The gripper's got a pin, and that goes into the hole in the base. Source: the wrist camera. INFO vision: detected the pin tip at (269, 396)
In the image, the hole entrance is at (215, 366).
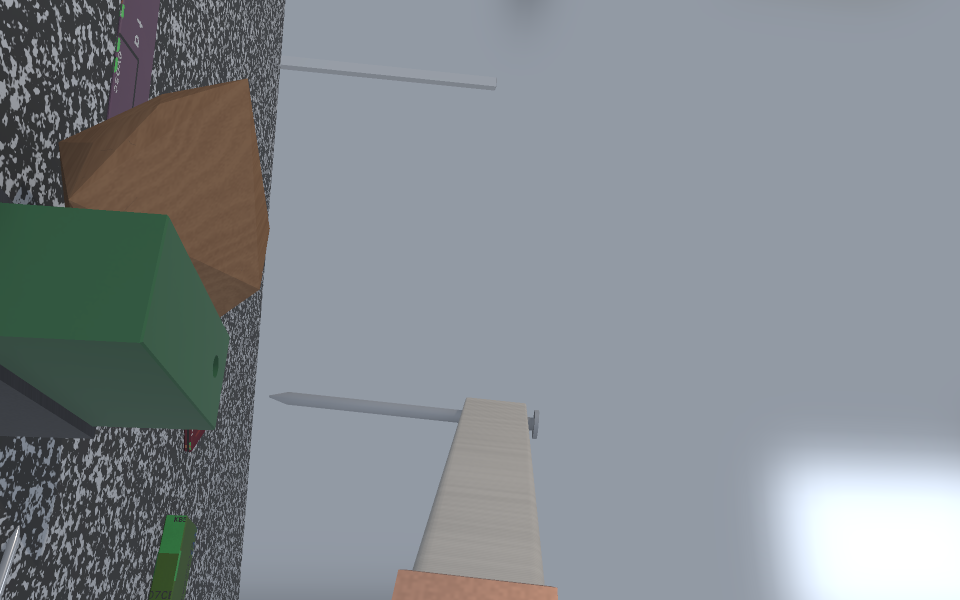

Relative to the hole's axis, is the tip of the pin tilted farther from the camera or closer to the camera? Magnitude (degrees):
9° farther
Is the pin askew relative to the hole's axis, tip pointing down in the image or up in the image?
Up
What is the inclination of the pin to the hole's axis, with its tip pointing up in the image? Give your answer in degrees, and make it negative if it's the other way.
3
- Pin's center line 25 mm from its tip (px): (371, 407)
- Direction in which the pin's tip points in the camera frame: [-0.99, -0.10, 0.04]
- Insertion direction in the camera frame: [-0.99, -0.06, -0.13]
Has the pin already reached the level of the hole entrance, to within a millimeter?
No
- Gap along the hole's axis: 12.7 mm
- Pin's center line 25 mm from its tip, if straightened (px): (374, 400)
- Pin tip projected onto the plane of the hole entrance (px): (213, 394)
